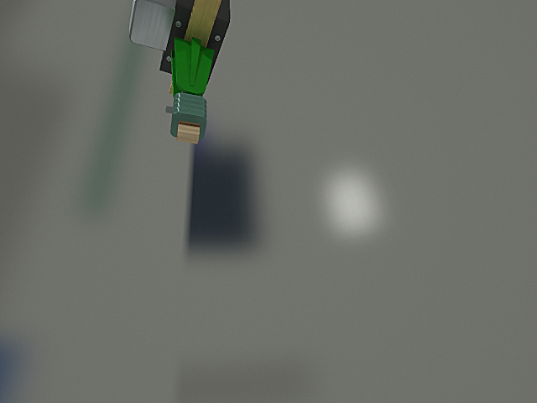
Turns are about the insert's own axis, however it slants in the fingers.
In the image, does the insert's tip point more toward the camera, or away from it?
toward

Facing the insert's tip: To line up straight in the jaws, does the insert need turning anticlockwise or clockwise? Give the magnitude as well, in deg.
clockwise, 7°
